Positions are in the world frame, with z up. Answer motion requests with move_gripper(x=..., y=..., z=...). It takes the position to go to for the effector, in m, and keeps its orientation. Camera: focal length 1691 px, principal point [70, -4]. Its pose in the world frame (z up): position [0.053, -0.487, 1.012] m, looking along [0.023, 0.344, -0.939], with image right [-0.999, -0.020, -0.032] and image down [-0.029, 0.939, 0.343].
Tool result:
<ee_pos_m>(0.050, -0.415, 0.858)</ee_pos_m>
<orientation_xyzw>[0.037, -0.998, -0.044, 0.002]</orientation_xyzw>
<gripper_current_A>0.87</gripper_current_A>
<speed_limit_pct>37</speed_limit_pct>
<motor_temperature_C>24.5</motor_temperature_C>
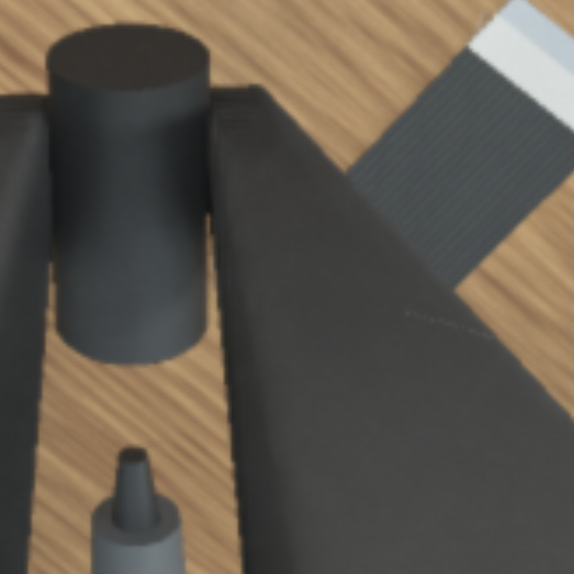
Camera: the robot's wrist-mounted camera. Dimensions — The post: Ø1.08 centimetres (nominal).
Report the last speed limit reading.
37%
